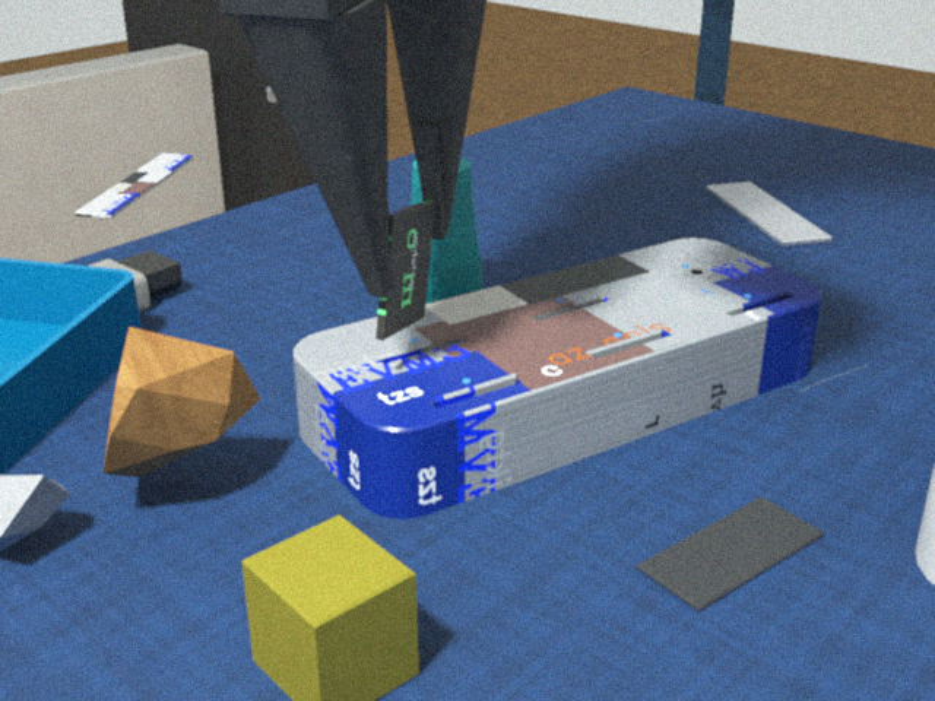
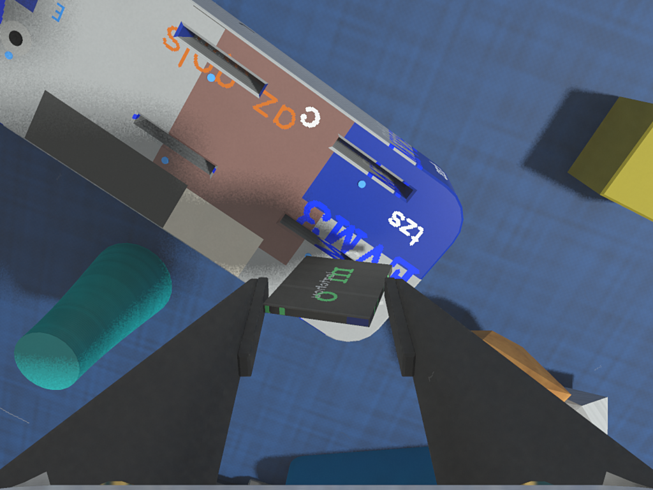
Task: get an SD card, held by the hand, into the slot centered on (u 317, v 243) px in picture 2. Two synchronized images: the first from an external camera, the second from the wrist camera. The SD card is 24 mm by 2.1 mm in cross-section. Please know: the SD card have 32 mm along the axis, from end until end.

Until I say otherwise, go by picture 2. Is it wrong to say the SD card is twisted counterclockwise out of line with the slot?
No
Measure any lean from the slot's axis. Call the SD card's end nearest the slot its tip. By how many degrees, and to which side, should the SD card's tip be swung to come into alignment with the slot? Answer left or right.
10 degrees, left
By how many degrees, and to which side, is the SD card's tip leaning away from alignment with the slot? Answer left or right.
10 degrees, right
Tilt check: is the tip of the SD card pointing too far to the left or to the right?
right
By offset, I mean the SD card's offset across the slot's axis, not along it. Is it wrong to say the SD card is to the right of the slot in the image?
No
